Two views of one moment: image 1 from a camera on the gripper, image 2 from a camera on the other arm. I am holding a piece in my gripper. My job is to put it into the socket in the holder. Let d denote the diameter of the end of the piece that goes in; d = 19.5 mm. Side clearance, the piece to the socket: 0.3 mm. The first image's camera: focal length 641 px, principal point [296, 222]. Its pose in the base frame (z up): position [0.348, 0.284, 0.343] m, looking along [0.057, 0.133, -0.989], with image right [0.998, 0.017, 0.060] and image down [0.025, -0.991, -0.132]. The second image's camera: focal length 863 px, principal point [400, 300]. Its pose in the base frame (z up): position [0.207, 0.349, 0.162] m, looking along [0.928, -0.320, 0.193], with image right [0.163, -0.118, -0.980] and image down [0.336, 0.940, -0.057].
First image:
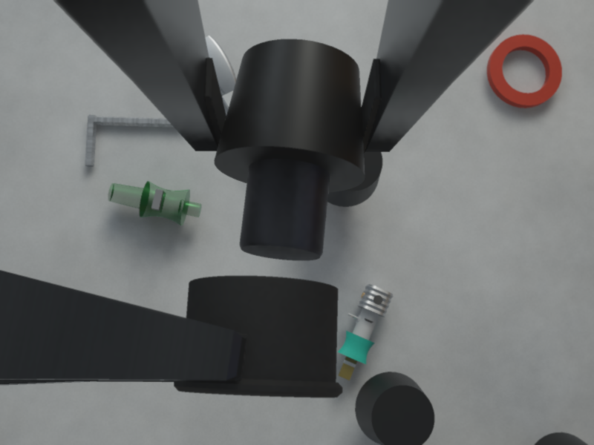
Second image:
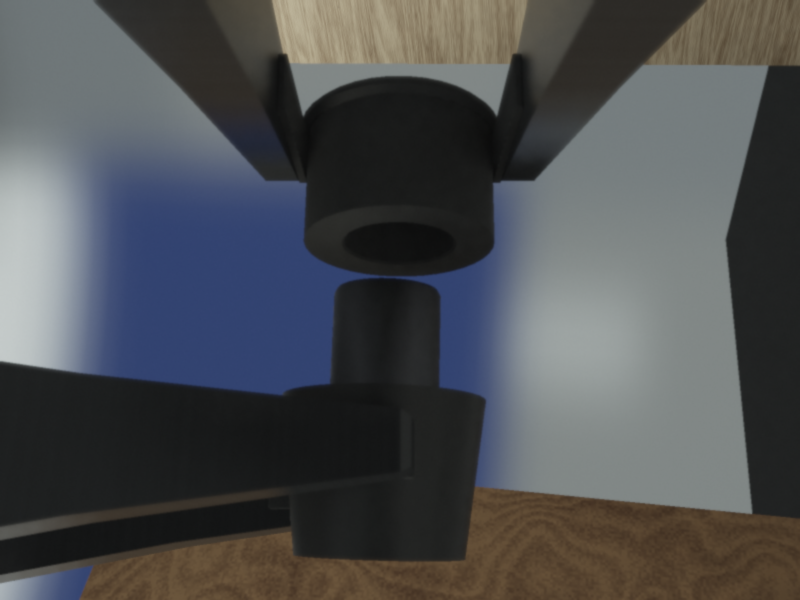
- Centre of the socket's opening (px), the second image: [399, 244]
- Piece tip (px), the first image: [280, 253]
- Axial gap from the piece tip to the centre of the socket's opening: 7.7 mm
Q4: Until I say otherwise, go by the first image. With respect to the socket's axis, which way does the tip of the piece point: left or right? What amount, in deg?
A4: 4 deg left
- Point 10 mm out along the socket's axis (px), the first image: [266, 245]
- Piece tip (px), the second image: [387, 291]
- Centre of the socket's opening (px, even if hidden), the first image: [263, 287]
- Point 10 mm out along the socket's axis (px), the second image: [398, 296]
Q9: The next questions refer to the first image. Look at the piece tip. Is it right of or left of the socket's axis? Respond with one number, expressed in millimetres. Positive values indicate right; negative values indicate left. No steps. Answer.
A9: +3.5
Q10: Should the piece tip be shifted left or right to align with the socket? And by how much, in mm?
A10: 3.5 mm left
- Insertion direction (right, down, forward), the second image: [0.01, -0.95, 0.31]
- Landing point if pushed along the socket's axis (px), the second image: [388, 252]
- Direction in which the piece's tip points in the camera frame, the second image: [0.03, -0.97, 0.25]
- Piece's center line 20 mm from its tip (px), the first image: [289, 171]
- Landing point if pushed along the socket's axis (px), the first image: [279, 286]
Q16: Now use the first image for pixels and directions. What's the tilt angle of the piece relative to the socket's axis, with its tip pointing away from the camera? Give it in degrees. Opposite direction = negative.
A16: +2
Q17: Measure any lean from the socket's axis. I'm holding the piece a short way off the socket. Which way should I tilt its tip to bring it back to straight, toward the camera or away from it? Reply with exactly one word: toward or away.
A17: toward
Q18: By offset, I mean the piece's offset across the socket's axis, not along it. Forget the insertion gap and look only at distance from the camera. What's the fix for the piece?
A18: Move it away from the camera.
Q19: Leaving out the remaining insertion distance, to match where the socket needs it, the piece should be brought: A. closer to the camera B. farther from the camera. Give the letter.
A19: B
